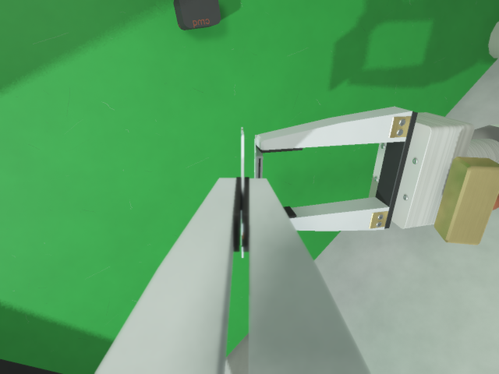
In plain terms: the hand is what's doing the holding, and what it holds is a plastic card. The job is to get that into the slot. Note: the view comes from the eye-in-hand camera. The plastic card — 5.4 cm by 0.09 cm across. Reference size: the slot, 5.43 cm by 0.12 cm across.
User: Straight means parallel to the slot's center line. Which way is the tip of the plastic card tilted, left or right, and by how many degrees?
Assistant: Left, 2 degrees

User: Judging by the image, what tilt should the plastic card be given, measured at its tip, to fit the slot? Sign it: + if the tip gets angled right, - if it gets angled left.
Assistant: 2°

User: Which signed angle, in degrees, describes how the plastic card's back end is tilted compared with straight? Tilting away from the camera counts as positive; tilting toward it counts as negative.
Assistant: -11°

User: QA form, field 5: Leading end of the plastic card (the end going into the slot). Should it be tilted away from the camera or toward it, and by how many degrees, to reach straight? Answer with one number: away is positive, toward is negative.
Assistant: -11°

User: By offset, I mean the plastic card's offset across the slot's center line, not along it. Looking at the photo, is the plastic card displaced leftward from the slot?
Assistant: Yes

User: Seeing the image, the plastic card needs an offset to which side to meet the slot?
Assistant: The right

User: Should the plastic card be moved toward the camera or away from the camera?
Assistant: away from the camera
